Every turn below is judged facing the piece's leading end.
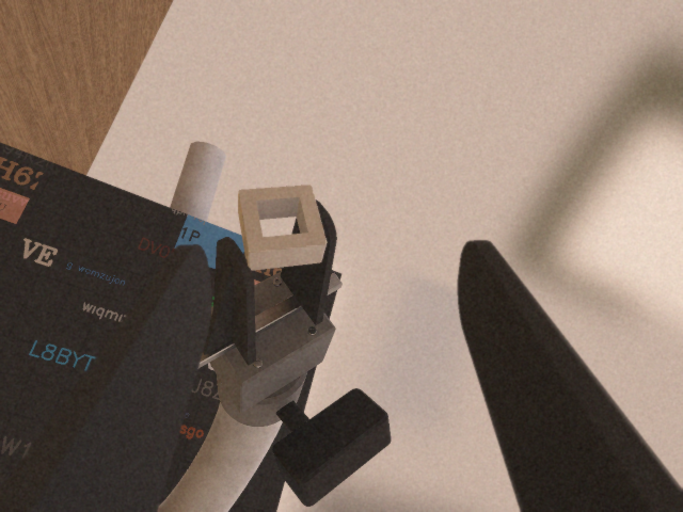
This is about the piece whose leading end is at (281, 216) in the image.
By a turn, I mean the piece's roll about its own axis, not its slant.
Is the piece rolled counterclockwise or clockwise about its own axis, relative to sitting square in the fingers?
clockwise
